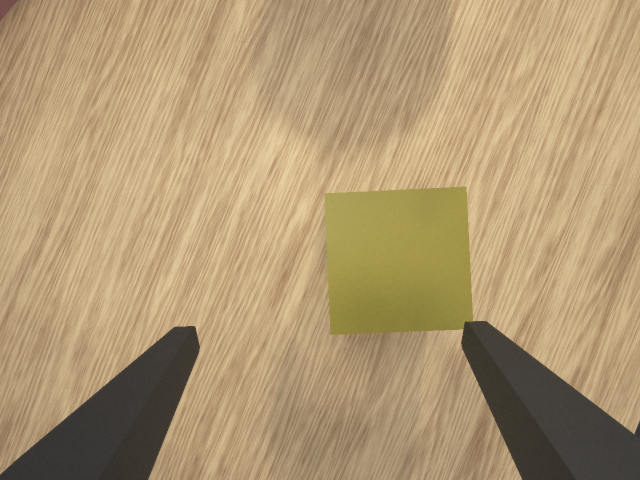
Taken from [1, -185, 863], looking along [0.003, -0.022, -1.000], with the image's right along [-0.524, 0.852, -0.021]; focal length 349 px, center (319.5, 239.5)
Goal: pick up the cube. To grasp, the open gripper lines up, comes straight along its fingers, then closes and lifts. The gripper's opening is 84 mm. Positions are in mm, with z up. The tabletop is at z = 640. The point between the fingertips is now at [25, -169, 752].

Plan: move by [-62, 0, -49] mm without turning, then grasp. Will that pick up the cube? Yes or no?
Yes

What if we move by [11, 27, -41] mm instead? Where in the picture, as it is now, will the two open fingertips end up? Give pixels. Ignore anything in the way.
[272, 366] and [467, 363]

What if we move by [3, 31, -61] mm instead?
[293, 341] and [466, 338]

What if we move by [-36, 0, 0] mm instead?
[256, 241] and [522, 235]

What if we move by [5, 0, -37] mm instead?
[223, 323] and [422, 320]

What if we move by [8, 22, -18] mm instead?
[254, 373] and [483, 370]

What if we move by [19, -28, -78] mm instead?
[188, 300] and [343, 297]

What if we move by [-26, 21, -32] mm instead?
[303, 289] and [510, 285]

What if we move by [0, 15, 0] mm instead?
[237, 361] and [504, 357]
